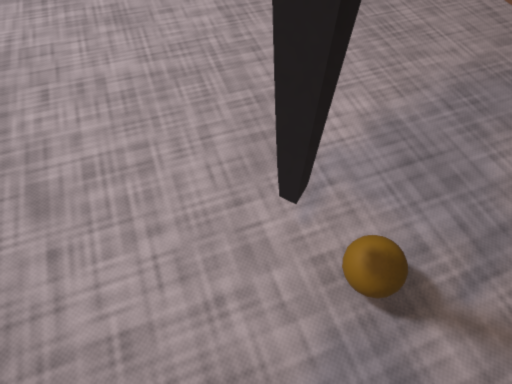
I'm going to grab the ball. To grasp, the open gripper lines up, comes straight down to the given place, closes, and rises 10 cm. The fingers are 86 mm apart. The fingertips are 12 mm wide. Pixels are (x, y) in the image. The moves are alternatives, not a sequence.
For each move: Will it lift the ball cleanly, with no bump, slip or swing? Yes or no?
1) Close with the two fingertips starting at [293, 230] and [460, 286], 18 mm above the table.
Yes
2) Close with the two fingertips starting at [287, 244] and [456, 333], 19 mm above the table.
No
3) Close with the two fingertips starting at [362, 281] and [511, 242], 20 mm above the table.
No
